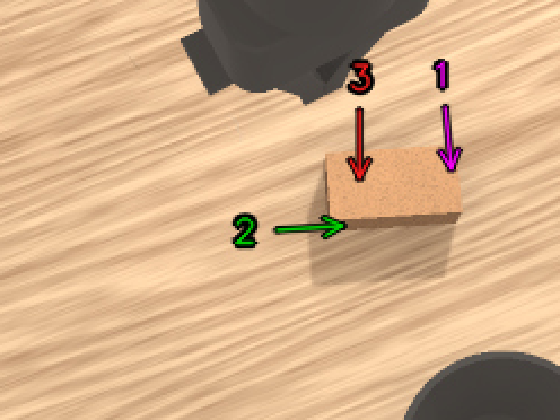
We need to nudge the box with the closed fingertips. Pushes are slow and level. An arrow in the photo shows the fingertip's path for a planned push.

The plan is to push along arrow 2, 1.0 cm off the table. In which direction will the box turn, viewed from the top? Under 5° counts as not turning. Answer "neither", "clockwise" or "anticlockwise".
anticlockwise
